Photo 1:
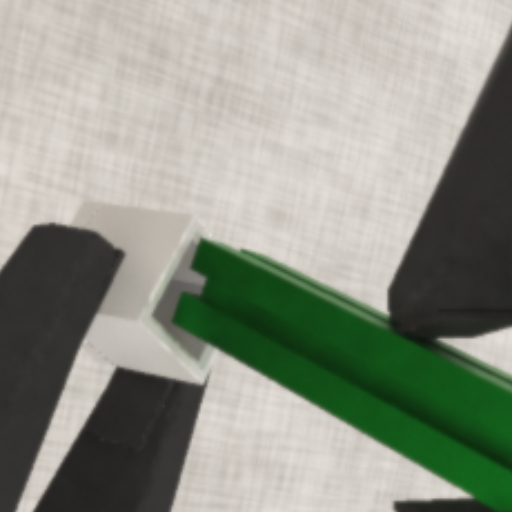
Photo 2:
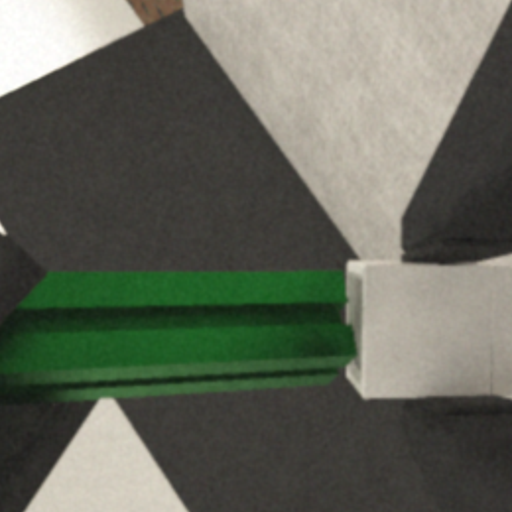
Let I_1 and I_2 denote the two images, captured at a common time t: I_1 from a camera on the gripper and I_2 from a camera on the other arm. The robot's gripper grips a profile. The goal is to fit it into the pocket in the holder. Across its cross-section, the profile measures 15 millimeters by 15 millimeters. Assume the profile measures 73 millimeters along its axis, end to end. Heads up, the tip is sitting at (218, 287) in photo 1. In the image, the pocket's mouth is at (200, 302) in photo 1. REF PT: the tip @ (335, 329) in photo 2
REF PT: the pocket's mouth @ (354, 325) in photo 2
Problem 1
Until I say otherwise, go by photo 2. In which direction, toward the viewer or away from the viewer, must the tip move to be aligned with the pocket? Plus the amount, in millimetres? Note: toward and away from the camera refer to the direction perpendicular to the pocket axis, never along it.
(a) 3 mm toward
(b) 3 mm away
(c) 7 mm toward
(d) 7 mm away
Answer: a
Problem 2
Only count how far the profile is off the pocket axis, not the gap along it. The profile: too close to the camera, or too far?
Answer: Too far
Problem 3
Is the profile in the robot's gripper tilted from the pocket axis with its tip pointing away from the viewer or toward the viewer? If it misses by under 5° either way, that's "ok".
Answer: away
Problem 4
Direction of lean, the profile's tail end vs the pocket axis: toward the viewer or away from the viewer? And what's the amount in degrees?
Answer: toward, 15°
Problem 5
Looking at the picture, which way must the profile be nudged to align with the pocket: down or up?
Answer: Up
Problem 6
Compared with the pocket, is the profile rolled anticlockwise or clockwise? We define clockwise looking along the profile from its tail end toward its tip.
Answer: anticlockwise
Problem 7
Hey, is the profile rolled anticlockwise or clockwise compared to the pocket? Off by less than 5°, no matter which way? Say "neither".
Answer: anticlockwise
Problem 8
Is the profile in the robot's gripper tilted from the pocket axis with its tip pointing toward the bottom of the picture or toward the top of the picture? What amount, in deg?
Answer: up, 2°
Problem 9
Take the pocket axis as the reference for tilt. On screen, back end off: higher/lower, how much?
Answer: Lower, 2°
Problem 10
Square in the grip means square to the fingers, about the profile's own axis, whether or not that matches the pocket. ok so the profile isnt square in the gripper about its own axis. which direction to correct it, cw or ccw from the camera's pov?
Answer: ccw
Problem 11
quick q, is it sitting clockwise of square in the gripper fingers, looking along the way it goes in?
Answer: yes
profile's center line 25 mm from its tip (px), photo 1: (321, 341)
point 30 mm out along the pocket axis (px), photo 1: (349, 328)
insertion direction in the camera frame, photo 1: [-0.89, -0.19, 0.42]
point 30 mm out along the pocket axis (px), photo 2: (170, 325)
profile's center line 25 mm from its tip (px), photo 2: (188, 334)
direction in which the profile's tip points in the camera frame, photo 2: [0.90, -0.03, 0.44]
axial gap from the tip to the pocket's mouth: 3 mm
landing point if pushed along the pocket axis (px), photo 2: (351, 329)
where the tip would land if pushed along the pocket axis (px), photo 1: (204, 284)
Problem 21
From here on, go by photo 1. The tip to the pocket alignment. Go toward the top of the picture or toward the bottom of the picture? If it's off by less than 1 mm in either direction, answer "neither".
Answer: down
